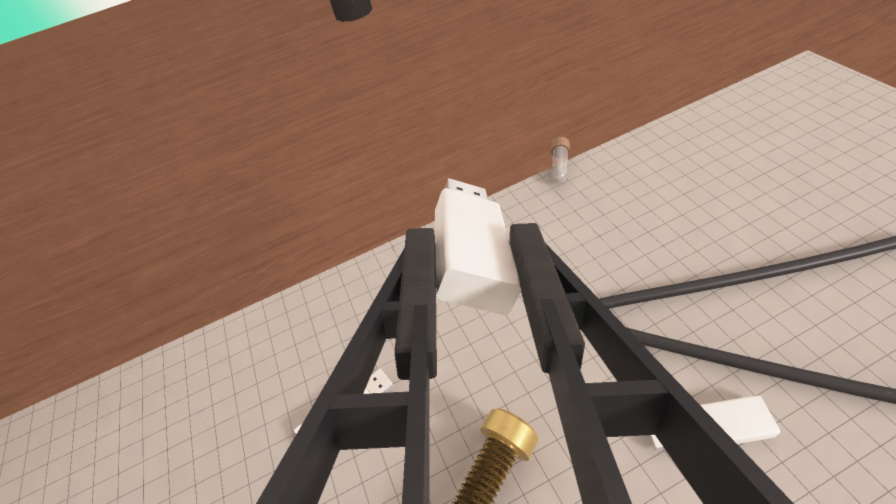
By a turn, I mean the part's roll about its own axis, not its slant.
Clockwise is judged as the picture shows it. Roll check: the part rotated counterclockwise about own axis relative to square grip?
no

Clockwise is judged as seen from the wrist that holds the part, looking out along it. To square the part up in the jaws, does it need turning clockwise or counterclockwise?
counterclockwise

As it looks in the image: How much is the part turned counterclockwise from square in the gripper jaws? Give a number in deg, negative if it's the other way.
-20
